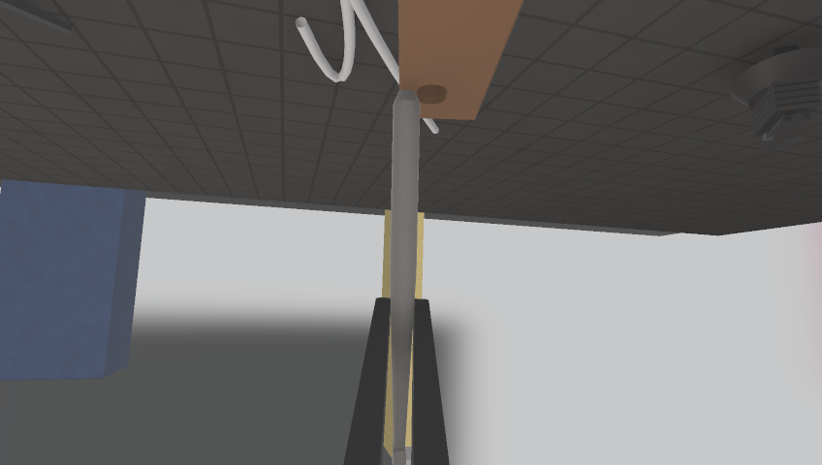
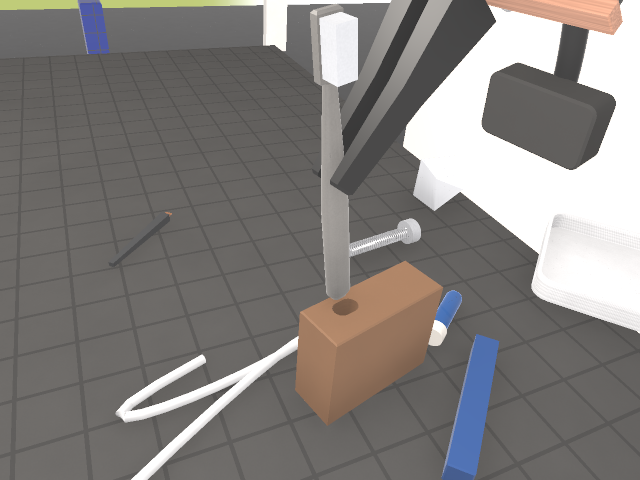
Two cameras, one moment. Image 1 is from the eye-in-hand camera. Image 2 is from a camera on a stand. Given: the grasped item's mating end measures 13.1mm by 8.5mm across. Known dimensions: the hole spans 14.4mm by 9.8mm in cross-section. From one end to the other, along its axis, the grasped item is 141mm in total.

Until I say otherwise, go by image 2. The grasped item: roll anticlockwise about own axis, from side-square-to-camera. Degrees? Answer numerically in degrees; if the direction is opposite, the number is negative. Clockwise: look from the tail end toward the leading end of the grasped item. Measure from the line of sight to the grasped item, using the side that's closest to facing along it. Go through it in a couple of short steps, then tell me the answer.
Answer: Across its leading end, its midline runs from (332, 298) to (344, 291)
Square to the camera, that would run from (330, 295) to (346, 294)
So it's rolled about 35° anticlockwise
=> 35
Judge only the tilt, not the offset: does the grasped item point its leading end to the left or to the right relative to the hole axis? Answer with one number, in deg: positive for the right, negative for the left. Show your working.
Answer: Leading end at (338, 295)
50 mm back along its center line: (335, 218)
If it were straight, that would be at (348, 212)
The difference has a component of 11.7 px to the left
At about 2.21 px/mm, that's 11.7 / 2.21 = 5.3 mm
Its tail end leans asin(5.3 / 50) = 6° that way, so its leading end points to the right
=> 6
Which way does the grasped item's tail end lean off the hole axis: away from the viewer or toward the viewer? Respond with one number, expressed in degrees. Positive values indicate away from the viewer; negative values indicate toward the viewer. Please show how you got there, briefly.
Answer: Leading end at (338, 295)
50 mm back along its center line: (335, 218)
If it were straight, that would be at (348, 212)
The difference has a component of 6.9 px toward the viewer
At about 1.18 px/mm, that's 6.9 / 1.18 = 5.8 mm
Its tail end leans asin(5.8 / 50) = 7° that way, so its leading end points away from the viewer
=> -7
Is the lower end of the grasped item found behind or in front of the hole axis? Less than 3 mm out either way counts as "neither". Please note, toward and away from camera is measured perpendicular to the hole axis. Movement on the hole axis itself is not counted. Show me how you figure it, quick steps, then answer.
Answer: Image 2: leading end at (338, 295), hole at (345, 306)
Image 1: leading end at (406, 93), hole at (431, 94)
Let g be the gap along the axis, d the offset away from image 2's camera, and s the offset to the right in image 2
s ≈ -4.2 mm
In image 2 it looks 5.5 mm out along the axis: 0.74 g + 0.67 d + 0.01 s = 5.5
In image 1 it looks -0.5 mm out along the axis: 0.9 g - 0.32 d - 0.28 s = -0.5
Solving: g = 0.8 mm, d = 7.4 mm
=> behind
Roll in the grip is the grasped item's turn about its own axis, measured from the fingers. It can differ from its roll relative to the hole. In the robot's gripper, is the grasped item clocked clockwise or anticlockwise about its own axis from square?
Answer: clockwise
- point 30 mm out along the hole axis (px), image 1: (429, 183)
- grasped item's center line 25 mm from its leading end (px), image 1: (405, 170)
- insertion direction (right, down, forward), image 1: [0.03, -0.99, 0.13]
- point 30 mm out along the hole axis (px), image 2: (351, 259)
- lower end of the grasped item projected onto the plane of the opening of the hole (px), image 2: (338, 296)
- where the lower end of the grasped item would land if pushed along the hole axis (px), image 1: (406, 90)
